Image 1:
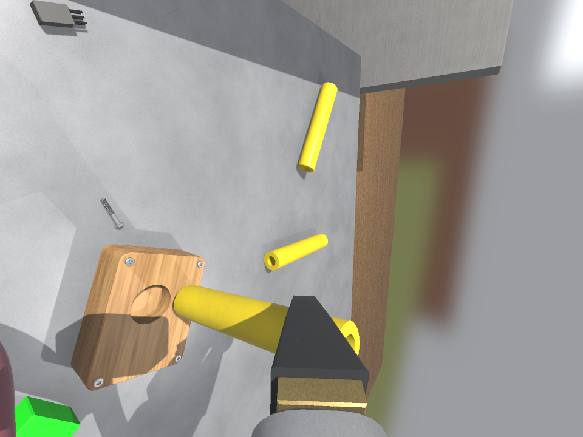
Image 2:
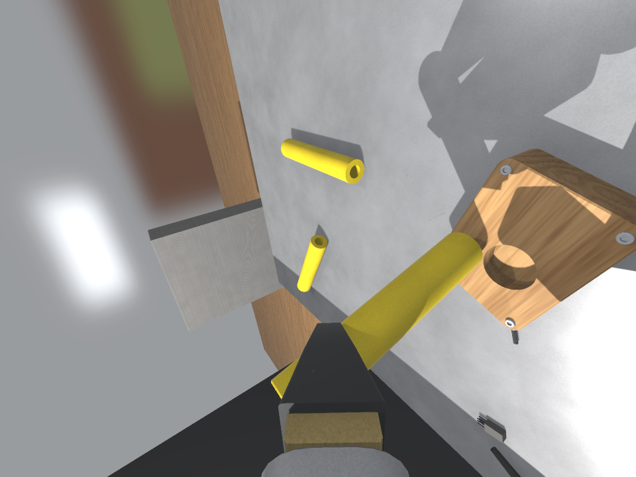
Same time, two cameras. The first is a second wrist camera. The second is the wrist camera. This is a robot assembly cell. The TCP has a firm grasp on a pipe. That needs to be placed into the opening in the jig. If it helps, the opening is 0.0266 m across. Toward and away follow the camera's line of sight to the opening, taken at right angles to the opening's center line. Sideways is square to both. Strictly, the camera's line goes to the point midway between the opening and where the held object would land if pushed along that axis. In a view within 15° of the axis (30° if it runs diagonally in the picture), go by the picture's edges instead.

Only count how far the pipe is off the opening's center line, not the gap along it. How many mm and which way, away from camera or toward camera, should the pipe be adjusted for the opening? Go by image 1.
18.1 mm toward the camera.

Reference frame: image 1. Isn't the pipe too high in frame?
Yes

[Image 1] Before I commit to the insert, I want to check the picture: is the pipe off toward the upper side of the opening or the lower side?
It's off toward the upper side in the picture.

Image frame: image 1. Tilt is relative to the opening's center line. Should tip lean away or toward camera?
toward

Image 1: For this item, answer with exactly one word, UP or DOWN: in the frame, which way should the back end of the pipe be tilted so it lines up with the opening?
DOWN
